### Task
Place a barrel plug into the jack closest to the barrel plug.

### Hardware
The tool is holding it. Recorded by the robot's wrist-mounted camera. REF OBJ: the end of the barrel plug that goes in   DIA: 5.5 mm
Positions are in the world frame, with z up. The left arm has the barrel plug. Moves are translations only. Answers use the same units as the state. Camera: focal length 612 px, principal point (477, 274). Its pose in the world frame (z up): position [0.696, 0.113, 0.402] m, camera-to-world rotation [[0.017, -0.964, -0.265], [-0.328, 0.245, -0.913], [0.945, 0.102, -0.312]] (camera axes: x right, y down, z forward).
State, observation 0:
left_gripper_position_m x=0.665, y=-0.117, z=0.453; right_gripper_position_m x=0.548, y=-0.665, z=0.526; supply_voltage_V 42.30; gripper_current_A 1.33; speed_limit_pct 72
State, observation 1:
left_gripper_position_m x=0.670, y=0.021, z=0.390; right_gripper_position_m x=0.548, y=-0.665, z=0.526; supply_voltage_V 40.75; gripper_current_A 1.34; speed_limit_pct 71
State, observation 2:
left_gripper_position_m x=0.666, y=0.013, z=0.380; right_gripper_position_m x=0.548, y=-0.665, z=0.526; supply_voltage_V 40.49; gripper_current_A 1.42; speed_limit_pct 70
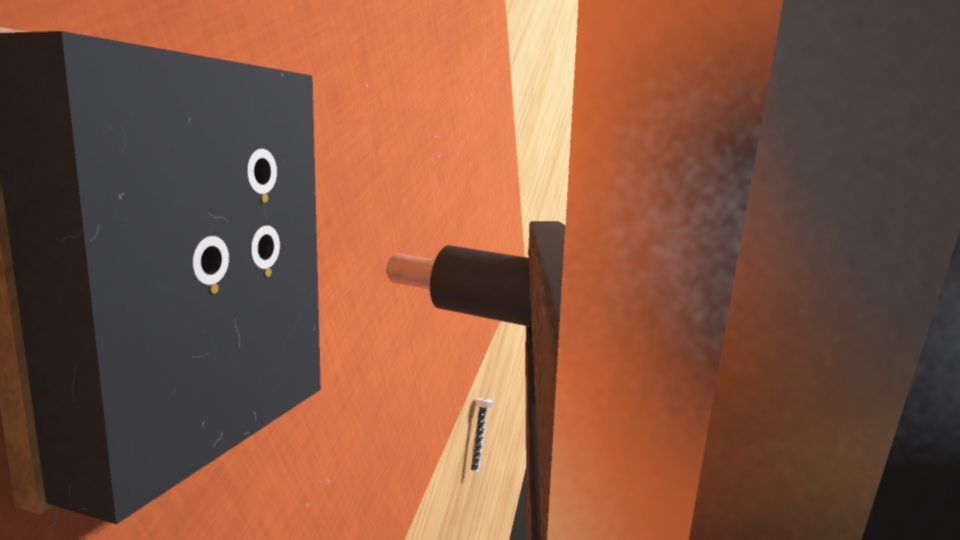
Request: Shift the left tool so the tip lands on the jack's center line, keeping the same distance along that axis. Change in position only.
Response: x=-0.001, y=0.004, z=0.000

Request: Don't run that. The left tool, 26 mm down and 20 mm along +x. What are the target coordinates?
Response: x=0.686, y=0.013, z=0.354
